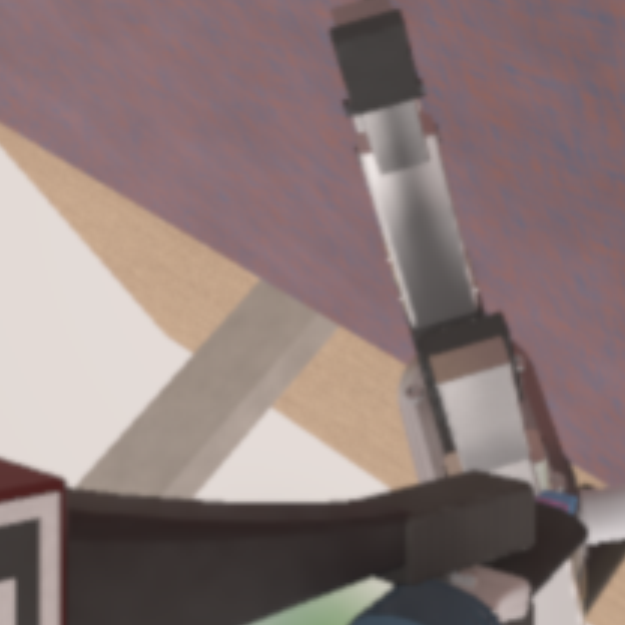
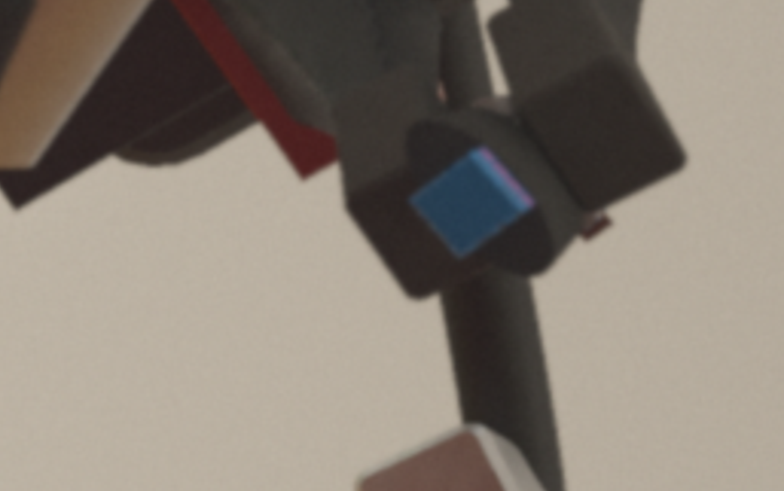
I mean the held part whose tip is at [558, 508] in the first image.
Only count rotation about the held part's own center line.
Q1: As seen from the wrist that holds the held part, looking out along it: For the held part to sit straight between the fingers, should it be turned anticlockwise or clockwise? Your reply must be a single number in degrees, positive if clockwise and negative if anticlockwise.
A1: -9
